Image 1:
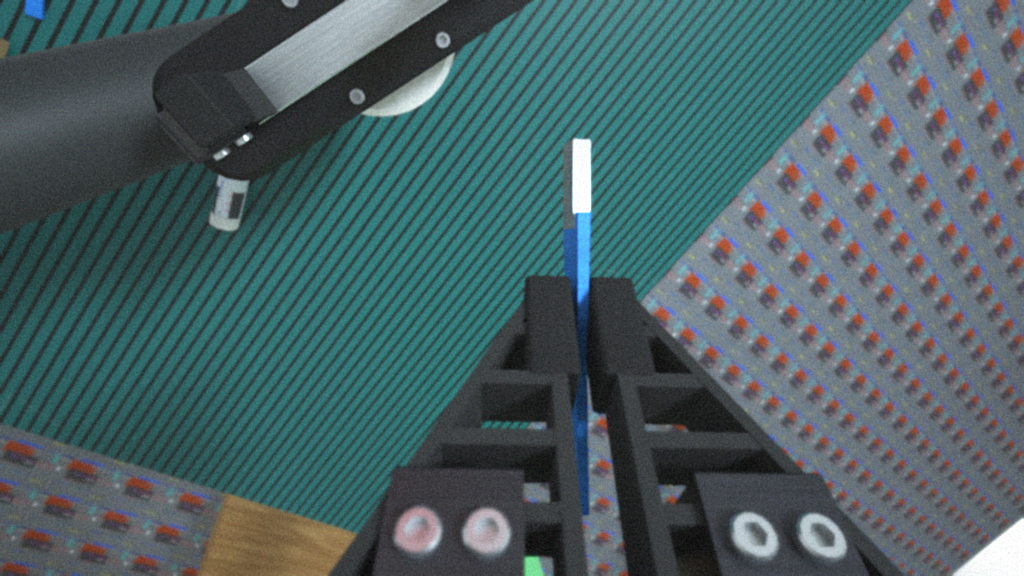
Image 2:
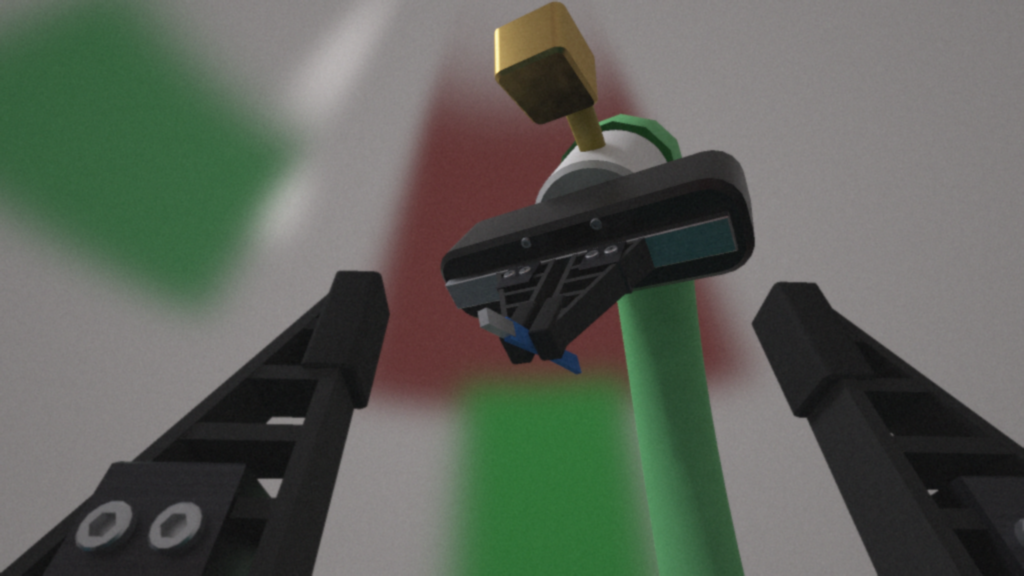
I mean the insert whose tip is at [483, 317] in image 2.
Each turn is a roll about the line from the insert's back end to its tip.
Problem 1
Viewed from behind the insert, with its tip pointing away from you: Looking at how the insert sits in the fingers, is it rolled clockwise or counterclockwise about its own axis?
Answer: Clockwise
